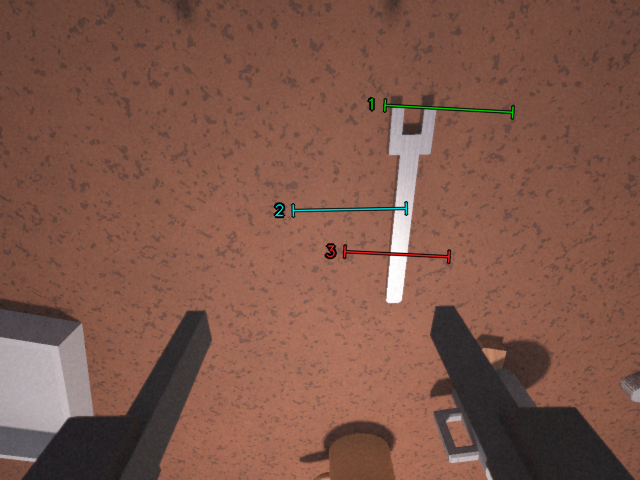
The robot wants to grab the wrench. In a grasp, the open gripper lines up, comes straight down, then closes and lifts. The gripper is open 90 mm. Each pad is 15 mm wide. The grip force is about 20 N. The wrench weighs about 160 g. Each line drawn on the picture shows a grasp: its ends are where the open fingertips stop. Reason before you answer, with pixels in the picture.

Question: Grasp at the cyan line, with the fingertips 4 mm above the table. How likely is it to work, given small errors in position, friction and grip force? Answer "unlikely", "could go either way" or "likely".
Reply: Open fingertips: (293, 210) and (406, 208)
Way in: a finger hits the wrench at (406, 218).
Answer: unlikely
